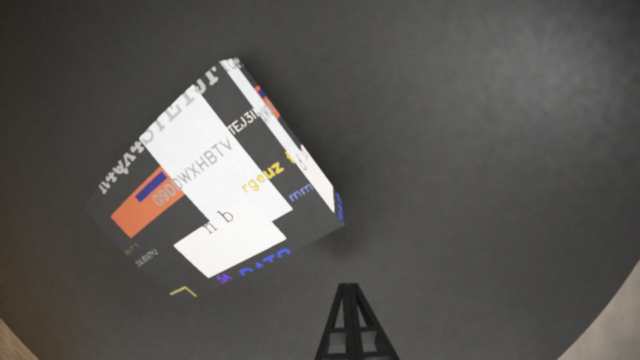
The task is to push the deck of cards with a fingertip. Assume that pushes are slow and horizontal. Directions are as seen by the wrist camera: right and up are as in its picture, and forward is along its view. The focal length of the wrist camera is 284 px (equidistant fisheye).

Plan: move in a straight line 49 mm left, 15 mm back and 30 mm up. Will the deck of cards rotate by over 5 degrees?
No.
